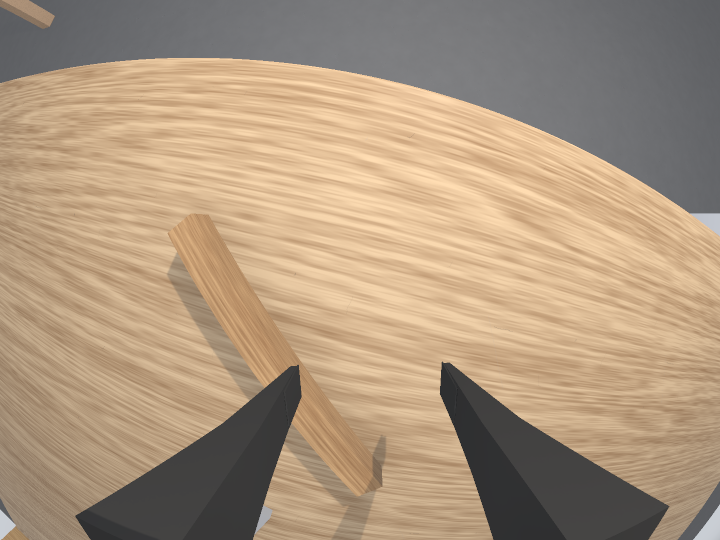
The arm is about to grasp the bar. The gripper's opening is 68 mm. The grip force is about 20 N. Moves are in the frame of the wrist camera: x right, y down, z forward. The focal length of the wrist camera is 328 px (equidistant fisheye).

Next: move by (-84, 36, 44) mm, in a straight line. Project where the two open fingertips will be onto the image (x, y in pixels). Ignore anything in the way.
(196, 399) and (289, 407)

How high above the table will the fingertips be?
17 mm

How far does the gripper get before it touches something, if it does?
About 85 mm

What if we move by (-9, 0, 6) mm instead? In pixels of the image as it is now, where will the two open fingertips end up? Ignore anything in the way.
(283, 376) and (419, 375)

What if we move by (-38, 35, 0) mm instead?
(234, 435) and (361, 442)
